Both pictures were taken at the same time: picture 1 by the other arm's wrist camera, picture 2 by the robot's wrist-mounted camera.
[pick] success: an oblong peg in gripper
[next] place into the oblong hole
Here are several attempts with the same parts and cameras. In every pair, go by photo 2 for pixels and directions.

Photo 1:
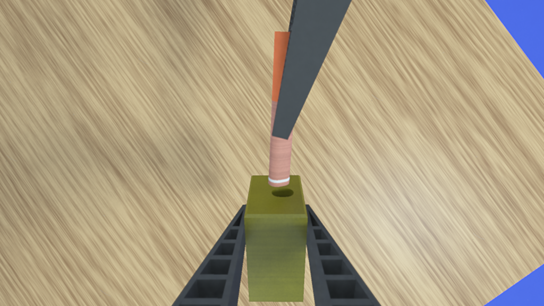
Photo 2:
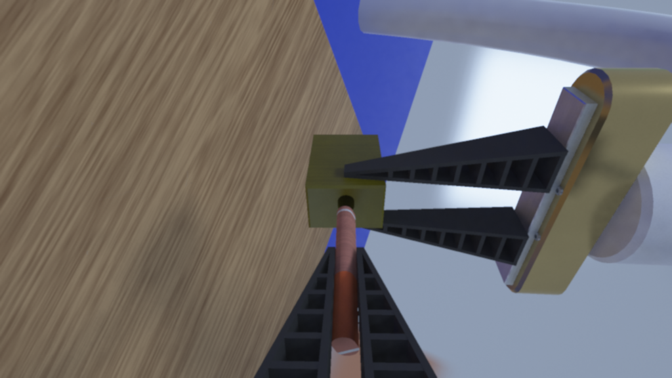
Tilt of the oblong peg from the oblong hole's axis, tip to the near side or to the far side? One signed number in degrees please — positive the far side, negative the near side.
3
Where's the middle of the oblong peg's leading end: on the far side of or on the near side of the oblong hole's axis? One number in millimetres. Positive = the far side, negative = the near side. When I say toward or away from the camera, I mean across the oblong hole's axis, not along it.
2
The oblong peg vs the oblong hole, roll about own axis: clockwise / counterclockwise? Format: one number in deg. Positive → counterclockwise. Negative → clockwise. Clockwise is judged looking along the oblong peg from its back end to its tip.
25

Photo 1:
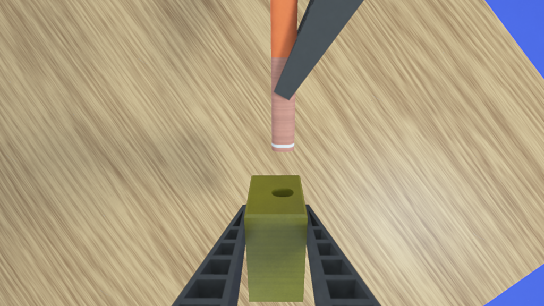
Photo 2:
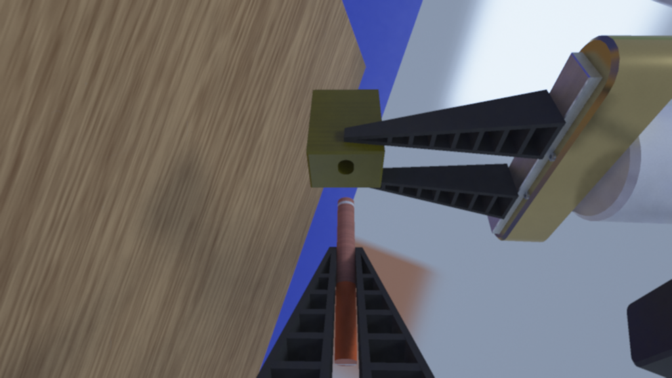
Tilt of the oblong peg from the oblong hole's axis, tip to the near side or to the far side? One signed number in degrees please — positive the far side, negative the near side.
0
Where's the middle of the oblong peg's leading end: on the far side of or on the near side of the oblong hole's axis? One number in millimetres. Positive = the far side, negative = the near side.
0
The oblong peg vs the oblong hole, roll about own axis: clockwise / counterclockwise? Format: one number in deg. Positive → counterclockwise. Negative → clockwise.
0

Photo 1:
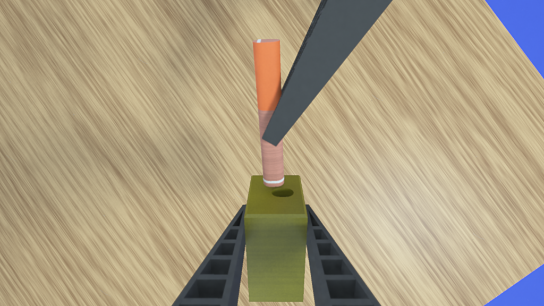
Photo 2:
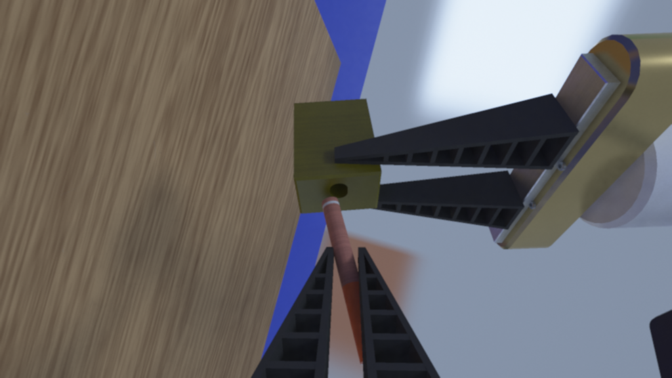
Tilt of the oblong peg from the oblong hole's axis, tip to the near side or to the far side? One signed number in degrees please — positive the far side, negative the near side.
-2
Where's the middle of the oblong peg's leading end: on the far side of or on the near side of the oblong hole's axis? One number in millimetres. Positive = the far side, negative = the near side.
5
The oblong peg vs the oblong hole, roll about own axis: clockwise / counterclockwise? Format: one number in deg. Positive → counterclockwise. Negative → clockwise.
0
